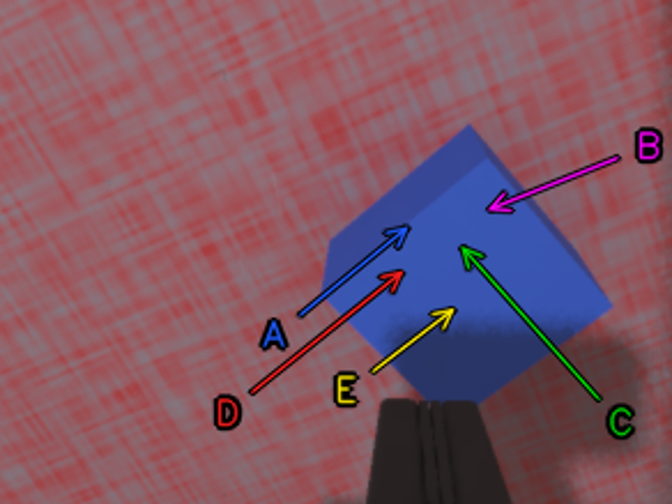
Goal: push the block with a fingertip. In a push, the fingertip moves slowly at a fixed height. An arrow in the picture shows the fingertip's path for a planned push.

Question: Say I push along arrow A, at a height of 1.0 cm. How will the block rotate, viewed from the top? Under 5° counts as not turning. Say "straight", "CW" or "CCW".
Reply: CW
